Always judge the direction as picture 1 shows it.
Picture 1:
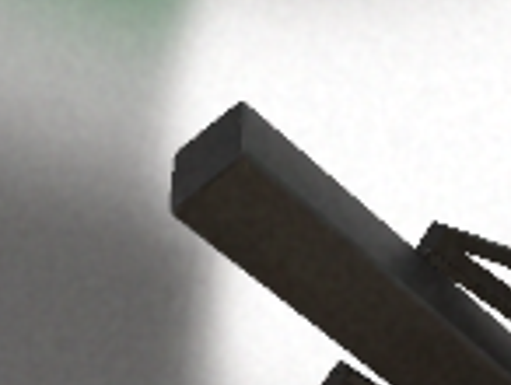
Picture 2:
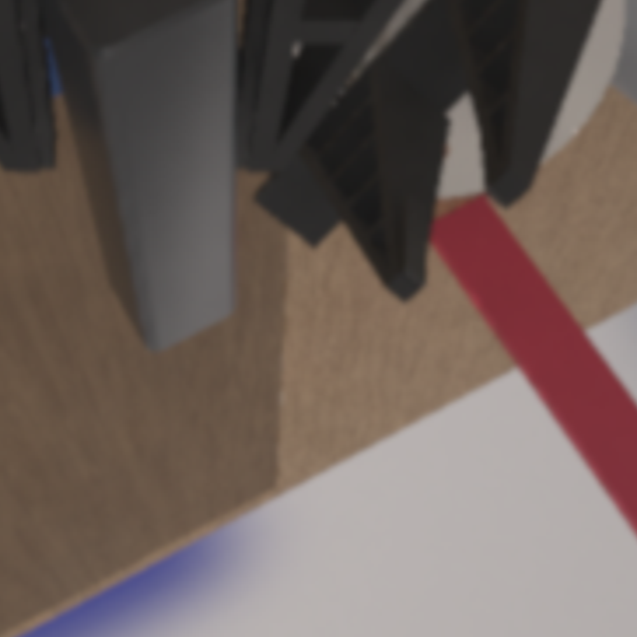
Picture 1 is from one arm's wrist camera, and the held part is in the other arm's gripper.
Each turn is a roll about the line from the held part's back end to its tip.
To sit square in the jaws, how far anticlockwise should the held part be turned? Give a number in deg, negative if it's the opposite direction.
+28

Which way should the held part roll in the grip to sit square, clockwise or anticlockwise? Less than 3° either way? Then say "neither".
anticlockwise
